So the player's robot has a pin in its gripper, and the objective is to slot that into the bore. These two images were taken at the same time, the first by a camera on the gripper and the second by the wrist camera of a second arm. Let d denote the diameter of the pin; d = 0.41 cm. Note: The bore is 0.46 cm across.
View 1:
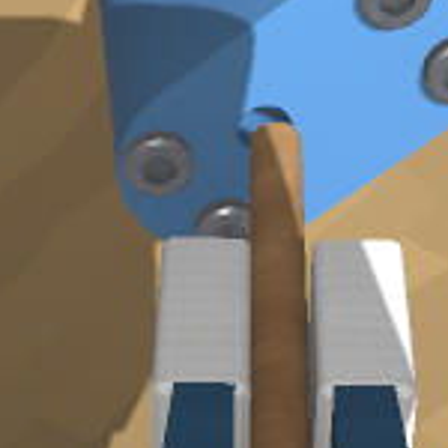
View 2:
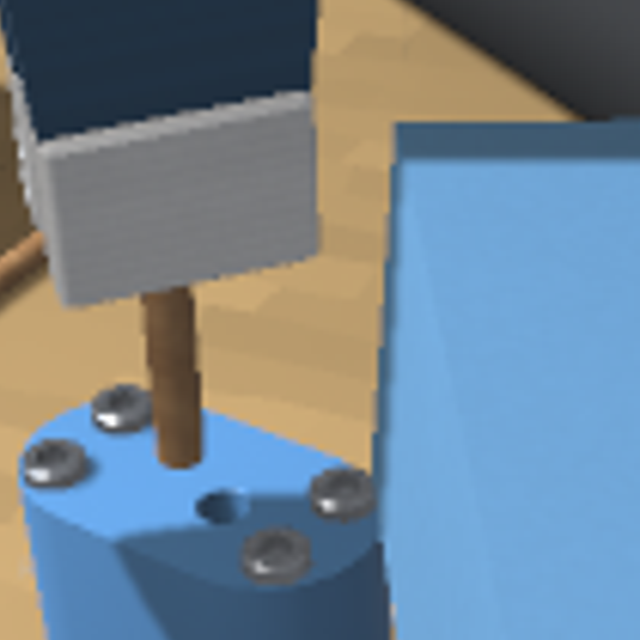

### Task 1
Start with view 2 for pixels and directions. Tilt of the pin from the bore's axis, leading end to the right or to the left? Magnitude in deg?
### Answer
Left, 1°
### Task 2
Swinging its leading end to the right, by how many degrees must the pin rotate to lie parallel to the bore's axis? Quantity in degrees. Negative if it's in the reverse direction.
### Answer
1
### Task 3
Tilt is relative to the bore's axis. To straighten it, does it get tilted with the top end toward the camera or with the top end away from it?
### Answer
Top away
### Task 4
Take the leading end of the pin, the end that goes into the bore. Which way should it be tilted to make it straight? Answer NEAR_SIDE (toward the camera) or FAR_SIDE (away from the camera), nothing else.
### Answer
NEAR_SIDE
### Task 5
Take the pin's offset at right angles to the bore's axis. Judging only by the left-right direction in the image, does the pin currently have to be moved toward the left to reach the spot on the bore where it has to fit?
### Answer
No
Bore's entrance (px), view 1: (264, 130)
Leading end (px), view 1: (276, 143)
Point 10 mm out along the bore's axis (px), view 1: (281, 201)
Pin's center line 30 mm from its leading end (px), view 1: (278, 406)
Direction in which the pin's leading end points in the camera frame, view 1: [0.02, -0.65, 0.76]
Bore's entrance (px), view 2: (223, 505)
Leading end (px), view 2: (181, 453)
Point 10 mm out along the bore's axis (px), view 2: (213, 410)
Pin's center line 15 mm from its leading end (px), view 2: (168, 314)
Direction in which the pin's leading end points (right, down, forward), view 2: [0.09, 0.81, 0.59]
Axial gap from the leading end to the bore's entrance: 6 mm
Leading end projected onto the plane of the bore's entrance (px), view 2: (188, 513)
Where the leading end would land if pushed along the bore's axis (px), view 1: (265, 99)
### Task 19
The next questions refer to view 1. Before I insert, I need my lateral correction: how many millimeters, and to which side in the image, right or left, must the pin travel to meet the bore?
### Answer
1 mm, left
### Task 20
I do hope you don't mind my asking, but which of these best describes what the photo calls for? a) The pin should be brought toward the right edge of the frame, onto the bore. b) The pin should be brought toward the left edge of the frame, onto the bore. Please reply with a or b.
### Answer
b
